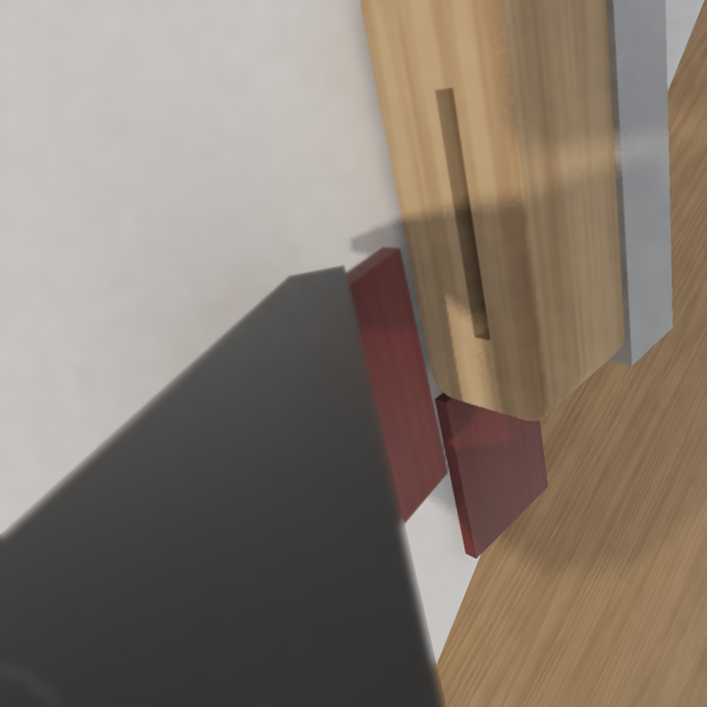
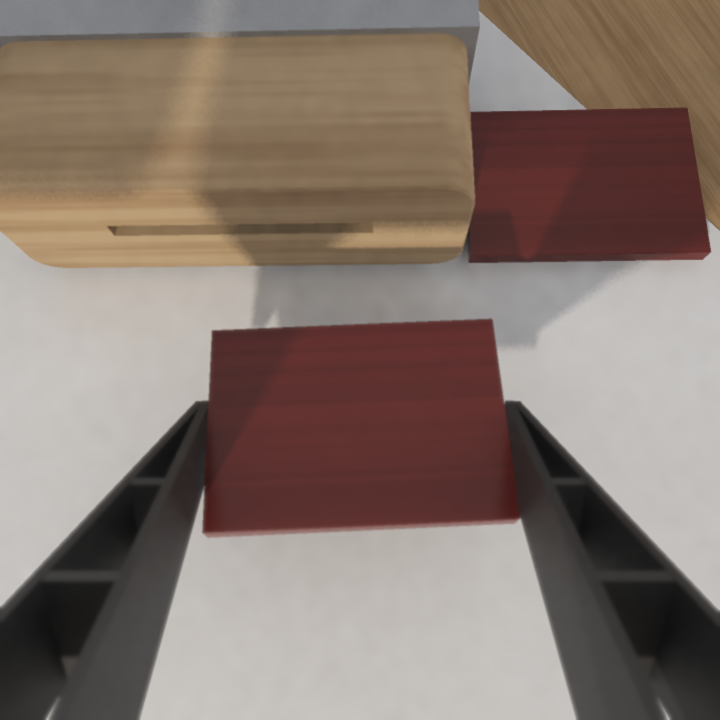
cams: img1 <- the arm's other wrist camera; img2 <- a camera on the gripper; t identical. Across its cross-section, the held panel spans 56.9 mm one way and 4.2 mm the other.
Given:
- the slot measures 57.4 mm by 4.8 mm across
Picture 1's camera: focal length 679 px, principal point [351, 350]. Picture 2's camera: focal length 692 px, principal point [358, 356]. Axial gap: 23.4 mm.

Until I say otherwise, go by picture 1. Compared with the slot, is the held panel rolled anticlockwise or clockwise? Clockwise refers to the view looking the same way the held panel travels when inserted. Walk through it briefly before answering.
Across its leading end, its midline runs from [391, 247] to [440, 470]
Matched to the slot, that would run from [388, 247] to [443, 470]
So it's rolled about 2° clockwise
So: Clockwise

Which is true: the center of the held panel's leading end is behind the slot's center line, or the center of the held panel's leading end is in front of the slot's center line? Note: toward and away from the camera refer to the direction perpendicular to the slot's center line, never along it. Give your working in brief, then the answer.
Picture 1: leading end at [418, 368], slot at [464, 224]
Picture 2: leading end at [352, 328], slot at [241, 229]
Let g be the gap along the axis, d the offset away from picture 1's camera, and s the offset downward in picture 1
s ≈ 21.5 mm
In picture 1 it looks 22.7 mm out along the axis: 0.69 g + 0.72 d - 0.07 s = 22.7
In picture 2 it looks 23.5 mm across the axis (right is positive): 0.68 d + 0.74 s = 23.5
Solving: g = 23.4 mm, d = 11.2 mm
So: Behind

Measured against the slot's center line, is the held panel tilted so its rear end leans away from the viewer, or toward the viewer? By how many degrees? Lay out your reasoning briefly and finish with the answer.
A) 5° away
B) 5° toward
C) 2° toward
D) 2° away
Leading end at [418, 368]
10 mm back along its center line: [392, 393]
If it were straight, that would be at [387, 390]
The difference has a component of 2.4 px toward the viewer
At about 2.73 px/mm, that's 2.4 / 2.73 = 0.9 mm
Its rear end leans asin(0.9 / 10) = 5° that way, so its leading end points away from the viewer
So: B

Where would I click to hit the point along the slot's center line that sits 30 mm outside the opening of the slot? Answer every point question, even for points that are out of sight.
[370, 275]

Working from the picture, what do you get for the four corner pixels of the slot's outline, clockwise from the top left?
[434, 90], [452, 87], [490, 340], [474, 337]

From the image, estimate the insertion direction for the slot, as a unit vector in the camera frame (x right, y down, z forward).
[0.71, -0.44, 0.55]

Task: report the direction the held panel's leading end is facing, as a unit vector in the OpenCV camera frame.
[0.61, -0.50, 0.62]

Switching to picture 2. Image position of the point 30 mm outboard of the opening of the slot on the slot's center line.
[234, 361]

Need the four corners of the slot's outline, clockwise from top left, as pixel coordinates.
[106, 225], [373, 222], [373, 232], [114, 236]

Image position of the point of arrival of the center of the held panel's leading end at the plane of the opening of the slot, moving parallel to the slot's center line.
[352, 225]

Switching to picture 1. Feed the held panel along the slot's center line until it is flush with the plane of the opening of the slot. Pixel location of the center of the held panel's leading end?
[483, 323]

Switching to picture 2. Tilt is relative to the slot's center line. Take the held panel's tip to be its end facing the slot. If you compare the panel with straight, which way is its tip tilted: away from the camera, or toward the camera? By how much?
Away from the camera, 8 degrees

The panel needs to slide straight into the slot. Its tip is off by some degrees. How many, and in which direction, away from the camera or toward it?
8 degrees, away from the camera.
